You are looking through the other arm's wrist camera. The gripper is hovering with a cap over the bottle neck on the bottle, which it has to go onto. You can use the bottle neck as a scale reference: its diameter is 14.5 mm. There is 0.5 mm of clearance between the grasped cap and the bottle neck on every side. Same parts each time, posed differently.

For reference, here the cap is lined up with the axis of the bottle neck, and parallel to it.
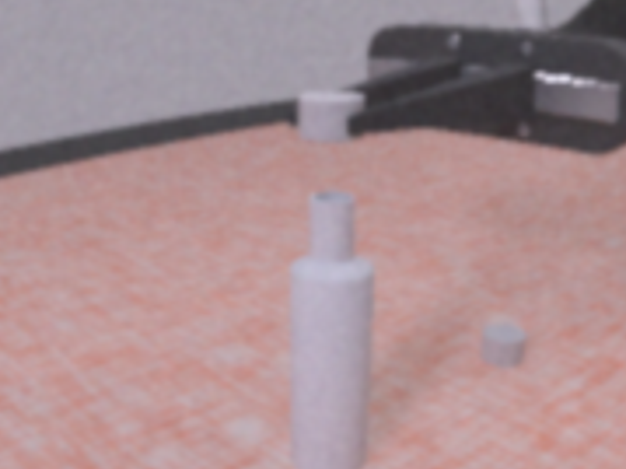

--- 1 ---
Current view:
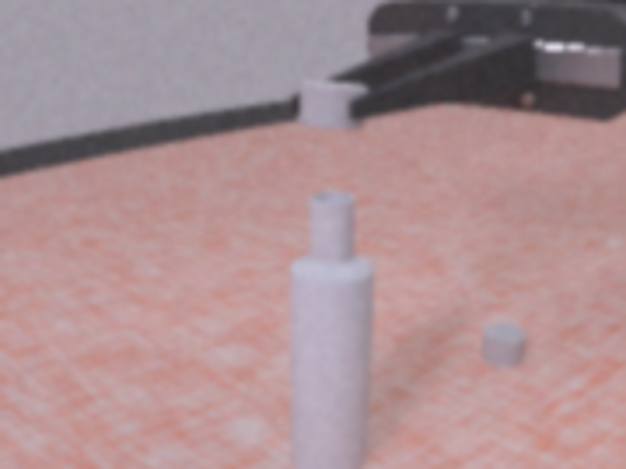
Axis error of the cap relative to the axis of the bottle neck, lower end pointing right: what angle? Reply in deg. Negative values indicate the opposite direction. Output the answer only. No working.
-5
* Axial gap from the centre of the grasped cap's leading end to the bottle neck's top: 23.0 mm

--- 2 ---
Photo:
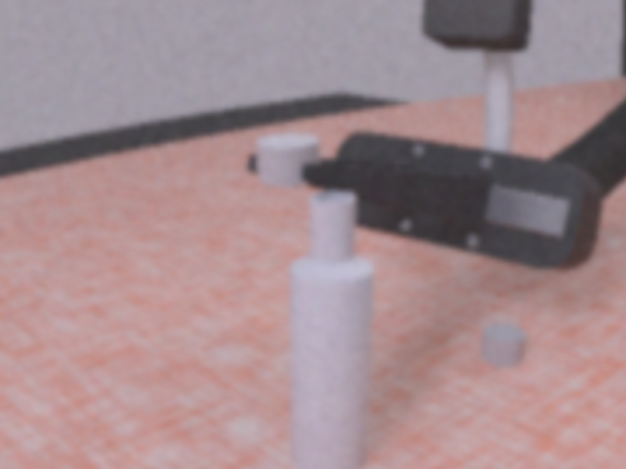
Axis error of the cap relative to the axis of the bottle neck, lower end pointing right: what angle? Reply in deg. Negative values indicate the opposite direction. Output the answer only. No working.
1
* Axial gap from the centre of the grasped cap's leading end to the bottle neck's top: 4.1 mm

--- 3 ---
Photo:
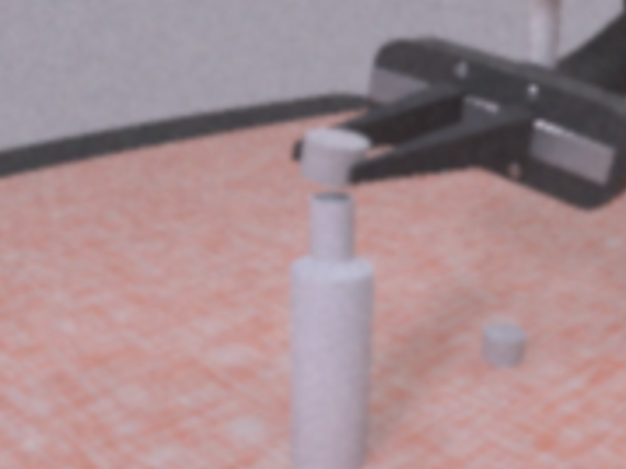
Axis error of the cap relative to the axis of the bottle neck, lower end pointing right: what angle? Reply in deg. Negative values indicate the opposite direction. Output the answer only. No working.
-9
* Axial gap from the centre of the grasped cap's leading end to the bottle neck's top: 6.3 mm

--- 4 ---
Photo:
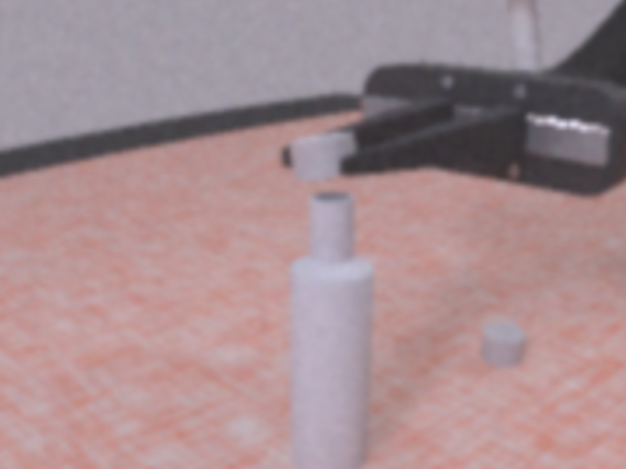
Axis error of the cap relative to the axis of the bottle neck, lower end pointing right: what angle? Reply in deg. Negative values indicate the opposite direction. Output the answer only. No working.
9
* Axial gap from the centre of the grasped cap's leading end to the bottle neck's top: 6.4 mm

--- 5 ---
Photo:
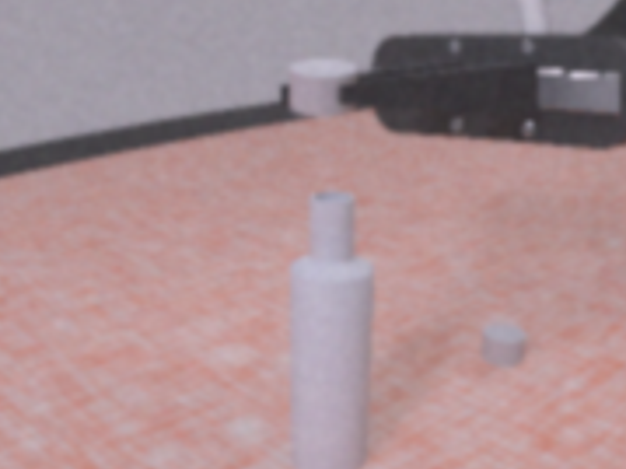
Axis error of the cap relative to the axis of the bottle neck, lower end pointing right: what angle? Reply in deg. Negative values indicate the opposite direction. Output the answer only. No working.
-1
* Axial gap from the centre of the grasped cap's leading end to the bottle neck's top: 28.8 mm
